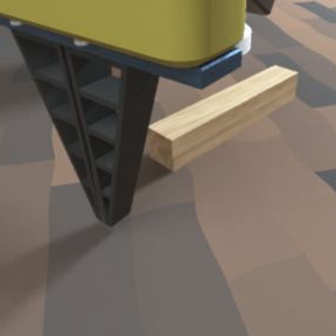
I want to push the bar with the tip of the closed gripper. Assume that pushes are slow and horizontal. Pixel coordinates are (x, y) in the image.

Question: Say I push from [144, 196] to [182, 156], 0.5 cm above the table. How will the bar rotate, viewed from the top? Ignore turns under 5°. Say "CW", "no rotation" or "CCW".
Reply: no rotation
